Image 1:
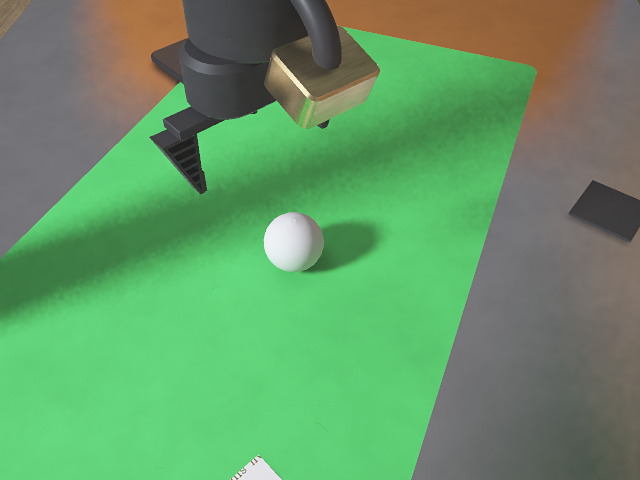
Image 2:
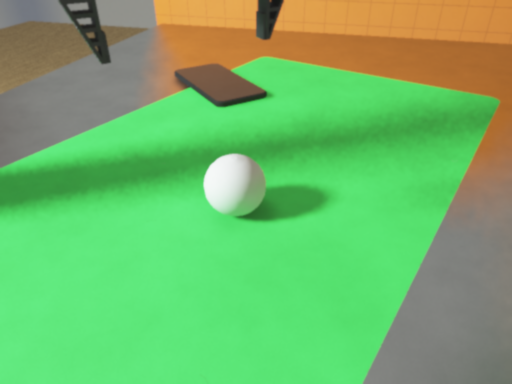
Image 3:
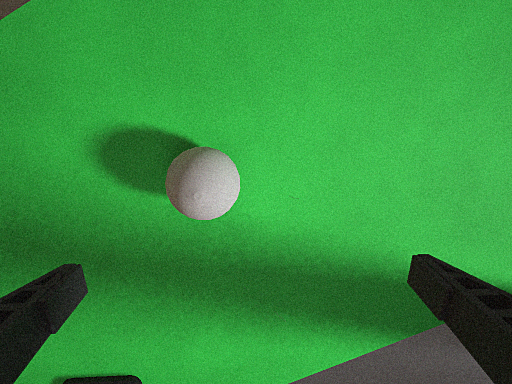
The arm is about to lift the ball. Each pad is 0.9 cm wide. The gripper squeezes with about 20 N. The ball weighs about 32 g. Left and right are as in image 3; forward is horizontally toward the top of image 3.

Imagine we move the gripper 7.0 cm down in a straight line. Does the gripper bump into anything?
No.
